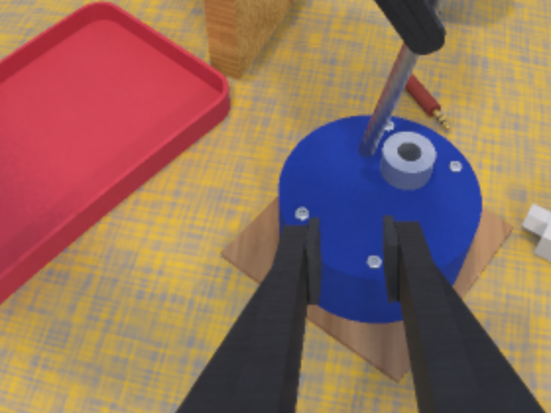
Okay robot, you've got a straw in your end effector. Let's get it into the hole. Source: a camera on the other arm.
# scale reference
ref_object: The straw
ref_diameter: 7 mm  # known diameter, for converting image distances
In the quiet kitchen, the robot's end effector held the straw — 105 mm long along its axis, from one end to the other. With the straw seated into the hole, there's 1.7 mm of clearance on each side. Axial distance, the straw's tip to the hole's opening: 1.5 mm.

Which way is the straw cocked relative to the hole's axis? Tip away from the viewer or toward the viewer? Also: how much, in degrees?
4° away

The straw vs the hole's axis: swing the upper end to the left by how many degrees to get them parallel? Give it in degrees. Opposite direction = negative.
10

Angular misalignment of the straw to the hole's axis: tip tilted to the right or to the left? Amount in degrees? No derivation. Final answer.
10° left

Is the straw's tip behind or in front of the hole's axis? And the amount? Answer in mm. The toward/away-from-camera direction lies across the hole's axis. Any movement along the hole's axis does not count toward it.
5.0 mm in front

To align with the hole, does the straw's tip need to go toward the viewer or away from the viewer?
away
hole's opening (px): (409, 151)
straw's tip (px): (365, 150)
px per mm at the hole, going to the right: 2.4
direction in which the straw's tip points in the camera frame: [-0.19, 0.47, 0.86]
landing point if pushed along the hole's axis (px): (365, 152)
